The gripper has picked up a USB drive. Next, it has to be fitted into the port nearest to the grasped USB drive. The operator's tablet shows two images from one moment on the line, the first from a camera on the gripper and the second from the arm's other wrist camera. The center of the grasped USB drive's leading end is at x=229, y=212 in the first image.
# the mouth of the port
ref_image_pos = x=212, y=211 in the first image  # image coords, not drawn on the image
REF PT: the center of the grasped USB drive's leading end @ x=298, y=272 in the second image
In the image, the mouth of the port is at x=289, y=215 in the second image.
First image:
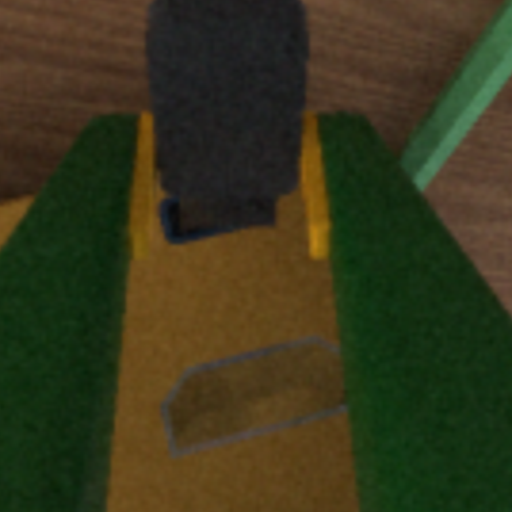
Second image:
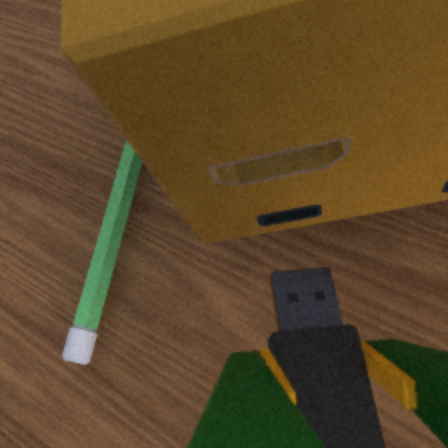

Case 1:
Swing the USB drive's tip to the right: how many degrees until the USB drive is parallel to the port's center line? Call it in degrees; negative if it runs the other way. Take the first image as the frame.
0
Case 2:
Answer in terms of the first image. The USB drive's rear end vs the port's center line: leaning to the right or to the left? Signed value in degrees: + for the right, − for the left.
0
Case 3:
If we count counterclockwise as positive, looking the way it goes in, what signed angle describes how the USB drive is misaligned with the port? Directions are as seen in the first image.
-14°
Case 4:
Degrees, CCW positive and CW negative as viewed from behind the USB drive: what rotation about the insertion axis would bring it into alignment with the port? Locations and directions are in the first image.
14°
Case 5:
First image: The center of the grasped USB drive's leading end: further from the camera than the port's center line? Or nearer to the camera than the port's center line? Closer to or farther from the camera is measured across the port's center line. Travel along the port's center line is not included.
nearer
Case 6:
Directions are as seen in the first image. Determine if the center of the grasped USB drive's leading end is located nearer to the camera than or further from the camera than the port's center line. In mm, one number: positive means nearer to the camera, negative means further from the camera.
8.4
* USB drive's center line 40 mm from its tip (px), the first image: x=227, y=26
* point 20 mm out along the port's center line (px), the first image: x=209, y=139
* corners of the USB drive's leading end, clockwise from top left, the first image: x=182, y=196, x=275, y=195, x=276, y=228, x=181, y=228
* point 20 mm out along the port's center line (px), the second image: x=306, y=298
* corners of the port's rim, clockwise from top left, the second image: x=261, y=216, x=316, y=206, x=317, y=214, x=263, y=224
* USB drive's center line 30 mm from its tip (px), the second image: x=330, y=432
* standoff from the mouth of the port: 16.4 mm
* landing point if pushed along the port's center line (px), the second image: x=284, y=201
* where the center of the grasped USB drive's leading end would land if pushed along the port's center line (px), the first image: x=230, y=266
